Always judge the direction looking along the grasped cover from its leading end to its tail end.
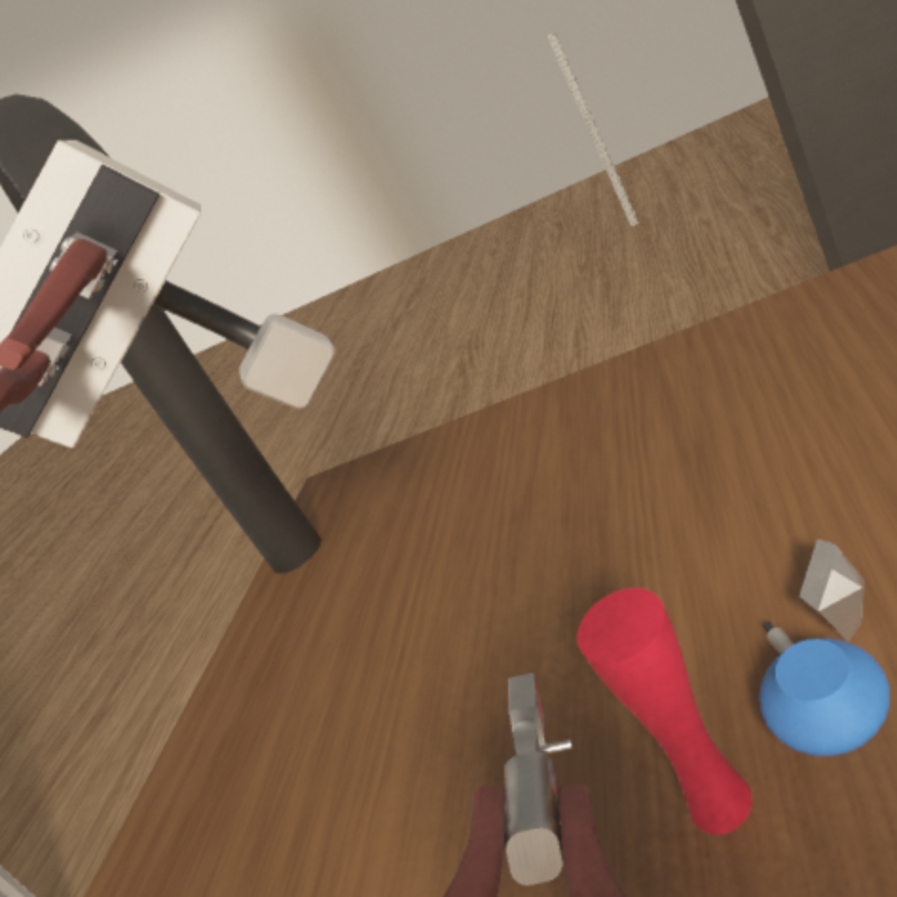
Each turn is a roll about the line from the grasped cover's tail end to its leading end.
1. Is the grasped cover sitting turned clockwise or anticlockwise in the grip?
clockwise
